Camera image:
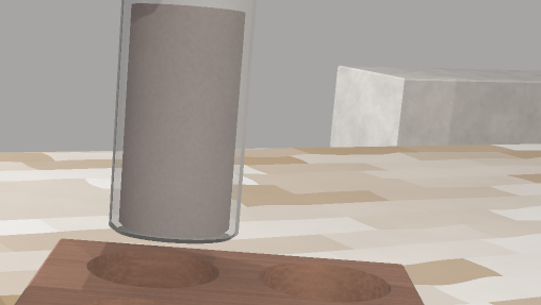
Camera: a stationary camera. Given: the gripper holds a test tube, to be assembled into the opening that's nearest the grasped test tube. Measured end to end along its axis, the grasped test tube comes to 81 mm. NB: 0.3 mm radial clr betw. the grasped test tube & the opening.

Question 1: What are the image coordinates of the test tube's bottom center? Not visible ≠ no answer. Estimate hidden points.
[173, 233]
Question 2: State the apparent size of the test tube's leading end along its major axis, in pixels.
116
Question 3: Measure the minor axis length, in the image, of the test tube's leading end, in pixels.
19
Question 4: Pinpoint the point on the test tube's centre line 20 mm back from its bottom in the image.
[180, 135]
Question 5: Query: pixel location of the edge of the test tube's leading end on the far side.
[173, 224]
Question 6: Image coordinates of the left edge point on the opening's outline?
[86, 264]
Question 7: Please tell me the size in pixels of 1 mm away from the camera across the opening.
1.4
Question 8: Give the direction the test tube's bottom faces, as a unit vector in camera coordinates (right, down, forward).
[-0.07, 0.98, 0.17]
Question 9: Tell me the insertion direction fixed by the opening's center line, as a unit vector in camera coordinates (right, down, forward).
[-0.07, 0.97, 0.25]
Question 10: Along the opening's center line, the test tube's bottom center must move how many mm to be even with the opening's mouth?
7.1 mm
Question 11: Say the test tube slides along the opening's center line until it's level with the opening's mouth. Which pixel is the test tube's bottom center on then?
[171, 266]
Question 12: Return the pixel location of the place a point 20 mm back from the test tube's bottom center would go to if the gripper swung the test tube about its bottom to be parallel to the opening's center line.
[179, 136]
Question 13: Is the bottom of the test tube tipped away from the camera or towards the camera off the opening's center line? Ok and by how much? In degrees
5 deg towards
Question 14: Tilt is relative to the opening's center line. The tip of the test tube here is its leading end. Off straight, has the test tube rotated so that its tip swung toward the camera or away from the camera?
Toward the camera
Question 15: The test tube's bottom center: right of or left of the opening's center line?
Right
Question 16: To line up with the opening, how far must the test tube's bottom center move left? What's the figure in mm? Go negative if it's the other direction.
+3.7
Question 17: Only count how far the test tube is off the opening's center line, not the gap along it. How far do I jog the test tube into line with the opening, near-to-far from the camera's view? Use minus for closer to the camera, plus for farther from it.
-2.1 mm
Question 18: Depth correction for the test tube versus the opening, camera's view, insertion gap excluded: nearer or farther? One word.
nearer
